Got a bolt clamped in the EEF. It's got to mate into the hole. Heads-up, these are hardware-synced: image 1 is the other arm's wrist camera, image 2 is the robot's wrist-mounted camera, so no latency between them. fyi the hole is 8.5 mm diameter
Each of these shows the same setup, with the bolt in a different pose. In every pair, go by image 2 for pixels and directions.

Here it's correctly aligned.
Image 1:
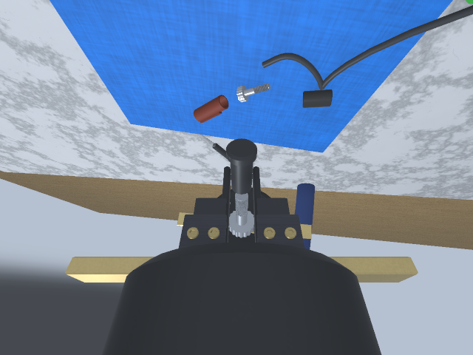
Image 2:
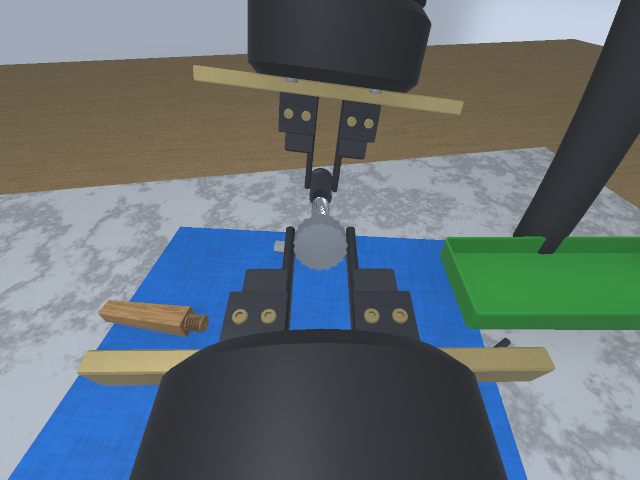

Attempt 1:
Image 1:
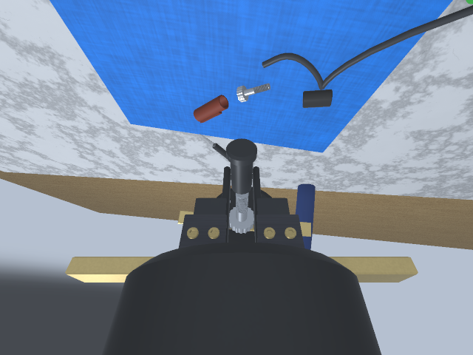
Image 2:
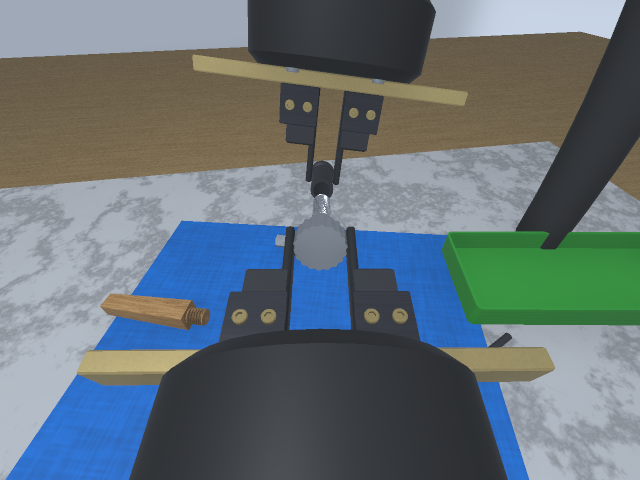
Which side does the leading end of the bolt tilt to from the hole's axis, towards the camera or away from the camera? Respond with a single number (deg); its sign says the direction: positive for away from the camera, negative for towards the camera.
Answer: -1.9
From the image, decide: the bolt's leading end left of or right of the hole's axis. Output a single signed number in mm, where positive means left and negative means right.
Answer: -0.1
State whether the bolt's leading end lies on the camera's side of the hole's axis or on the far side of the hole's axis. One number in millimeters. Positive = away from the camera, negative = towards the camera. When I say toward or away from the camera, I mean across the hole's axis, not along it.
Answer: 1.9
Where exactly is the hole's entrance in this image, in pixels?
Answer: x=321, y=190
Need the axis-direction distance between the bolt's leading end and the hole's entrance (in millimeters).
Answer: 9.6

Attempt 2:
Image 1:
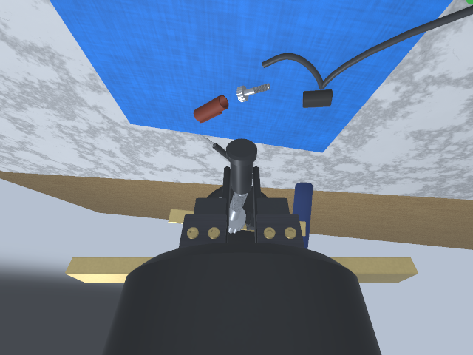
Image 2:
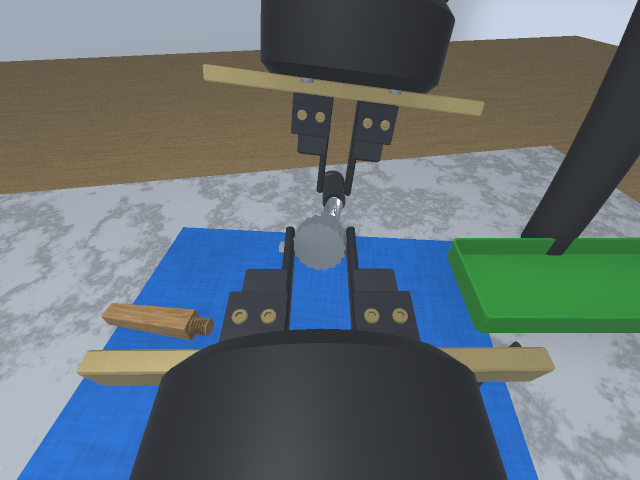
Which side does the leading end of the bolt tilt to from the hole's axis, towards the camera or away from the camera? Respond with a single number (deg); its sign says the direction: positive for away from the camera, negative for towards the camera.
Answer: 1.4
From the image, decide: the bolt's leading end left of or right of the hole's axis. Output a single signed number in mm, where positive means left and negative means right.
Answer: -0.2
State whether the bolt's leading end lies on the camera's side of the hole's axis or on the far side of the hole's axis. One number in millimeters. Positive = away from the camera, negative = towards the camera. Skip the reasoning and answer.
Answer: -0.1
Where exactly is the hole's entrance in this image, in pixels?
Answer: x=334, y=201
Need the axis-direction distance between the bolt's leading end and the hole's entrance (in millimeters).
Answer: 3.8
